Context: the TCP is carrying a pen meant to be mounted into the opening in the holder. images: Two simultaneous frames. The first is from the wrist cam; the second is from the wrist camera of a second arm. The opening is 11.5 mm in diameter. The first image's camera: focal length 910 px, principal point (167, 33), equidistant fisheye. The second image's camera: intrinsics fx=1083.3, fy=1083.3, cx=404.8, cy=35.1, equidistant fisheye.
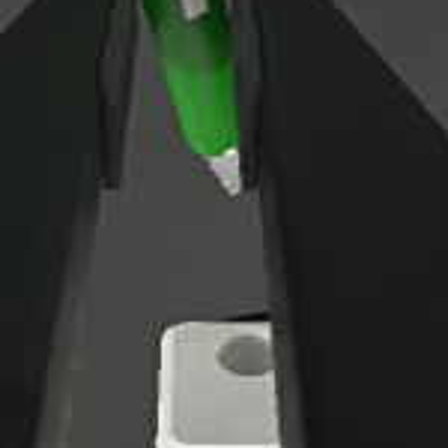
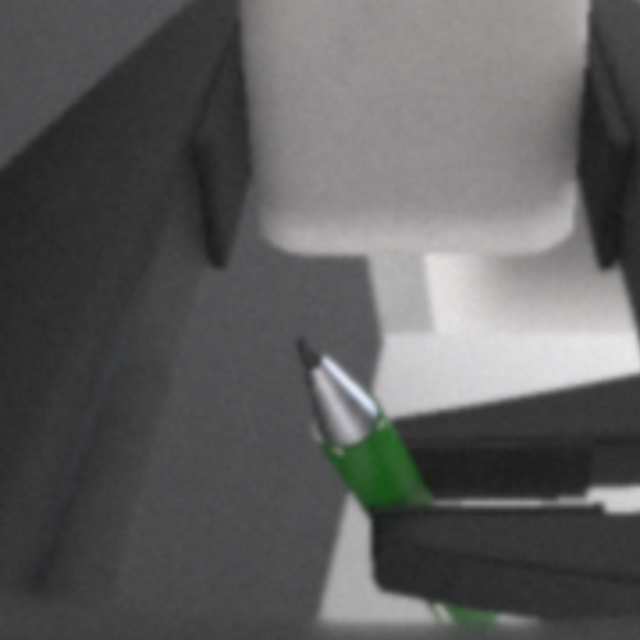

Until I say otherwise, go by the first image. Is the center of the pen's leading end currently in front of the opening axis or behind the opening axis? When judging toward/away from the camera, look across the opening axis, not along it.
Behind
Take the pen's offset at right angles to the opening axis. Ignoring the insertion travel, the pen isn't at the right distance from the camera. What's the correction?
Bring it closer to the camera.
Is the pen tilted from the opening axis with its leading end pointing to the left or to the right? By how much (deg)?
Right, 11 deg
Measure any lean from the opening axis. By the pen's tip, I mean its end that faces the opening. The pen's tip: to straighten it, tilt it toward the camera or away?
Toward, by 17°.
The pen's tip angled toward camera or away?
away
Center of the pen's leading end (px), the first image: (240, 203)
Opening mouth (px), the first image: (248, 351)
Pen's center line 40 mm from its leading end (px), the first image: (189, 21)
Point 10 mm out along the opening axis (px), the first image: (251, 310)
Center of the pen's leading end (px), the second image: (300, 340)
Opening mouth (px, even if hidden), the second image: (357, 171)
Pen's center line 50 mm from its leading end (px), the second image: (408, 522)
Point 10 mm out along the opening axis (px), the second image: (359, 245)
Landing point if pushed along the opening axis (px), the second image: (288, 161)
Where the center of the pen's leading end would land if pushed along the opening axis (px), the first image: (234, 319)
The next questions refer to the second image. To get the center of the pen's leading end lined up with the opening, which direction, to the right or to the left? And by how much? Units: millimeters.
Right, 8 mm
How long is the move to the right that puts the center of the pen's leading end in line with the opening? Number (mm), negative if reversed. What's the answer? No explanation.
8
